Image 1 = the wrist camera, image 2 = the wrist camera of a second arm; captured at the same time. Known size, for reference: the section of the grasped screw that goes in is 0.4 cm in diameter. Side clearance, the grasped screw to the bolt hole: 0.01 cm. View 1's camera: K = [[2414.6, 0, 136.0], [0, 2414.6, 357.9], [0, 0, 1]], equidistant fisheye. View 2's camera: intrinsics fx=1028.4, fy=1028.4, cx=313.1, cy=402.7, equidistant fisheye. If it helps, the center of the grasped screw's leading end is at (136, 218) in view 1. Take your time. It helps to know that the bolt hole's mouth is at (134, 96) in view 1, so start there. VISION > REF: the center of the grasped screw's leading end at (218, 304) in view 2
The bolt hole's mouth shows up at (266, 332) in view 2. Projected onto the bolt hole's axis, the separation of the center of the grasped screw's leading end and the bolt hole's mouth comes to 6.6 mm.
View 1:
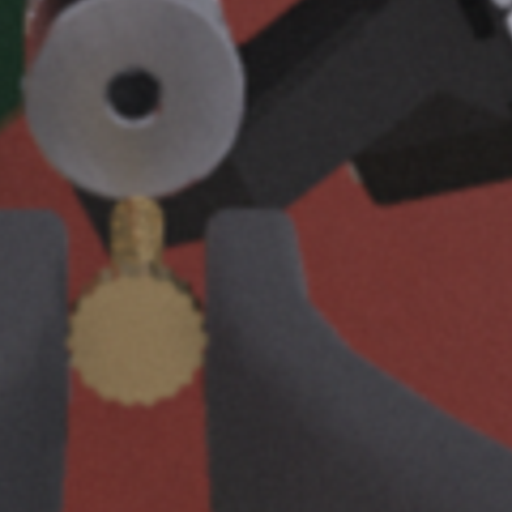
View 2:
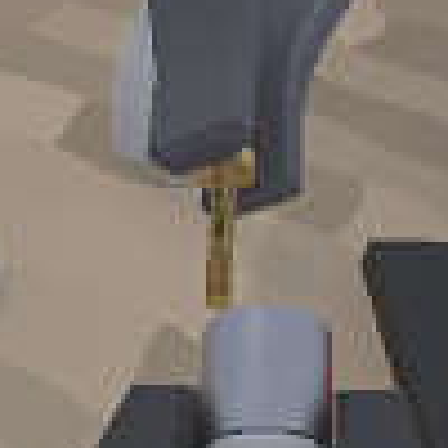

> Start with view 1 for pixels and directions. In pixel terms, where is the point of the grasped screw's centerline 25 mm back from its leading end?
(136, 330)

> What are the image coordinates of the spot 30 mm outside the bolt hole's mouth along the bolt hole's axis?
(150, 201)

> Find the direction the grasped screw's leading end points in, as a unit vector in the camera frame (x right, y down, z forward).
[0.00, -0.36, 0.93]

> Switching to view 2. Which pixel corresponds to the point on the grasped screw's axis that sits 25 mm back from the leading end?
(225, 168)

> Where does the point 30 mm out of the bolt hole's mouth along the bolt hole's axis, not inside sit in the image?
(270, 157)

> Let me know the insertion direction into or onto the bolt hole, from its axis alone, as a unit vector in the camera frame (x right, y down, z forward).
[0.00, 0.92, -0.39]

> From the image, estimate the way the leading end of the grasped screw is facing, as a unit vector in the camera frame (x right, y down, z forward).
[0.00, 0.90, -0.43]

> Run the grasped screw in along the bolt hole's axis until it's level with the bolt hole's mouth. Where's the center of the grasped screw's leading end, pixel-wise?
(216, 344)

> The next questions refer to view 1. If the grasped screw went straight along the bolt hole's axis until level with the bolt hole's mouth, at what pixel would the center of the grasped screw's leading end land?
(133, 195)

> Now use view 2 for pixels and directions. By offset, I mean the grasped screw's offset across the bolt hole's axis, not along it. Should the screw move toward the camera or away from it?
toward

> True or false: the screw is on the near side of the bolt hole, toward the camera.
False

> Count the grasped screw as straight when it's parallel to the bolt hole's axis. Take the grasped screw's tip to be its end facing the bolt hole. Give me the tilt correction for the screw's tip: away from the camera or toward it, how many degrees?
Away from the camera, 2°

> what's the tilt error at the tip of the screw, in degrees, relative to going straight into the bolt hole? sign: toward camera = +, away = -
+2°

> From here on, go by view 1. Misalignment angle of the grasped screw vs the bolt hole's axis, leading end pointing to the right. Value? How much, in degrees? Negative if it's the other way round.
2

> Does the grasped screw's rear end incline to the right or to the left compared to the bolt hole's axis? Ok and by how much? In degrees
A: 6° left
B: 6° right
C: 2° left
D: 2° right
C

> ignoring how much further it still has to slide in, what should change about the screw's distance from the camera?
make it closer
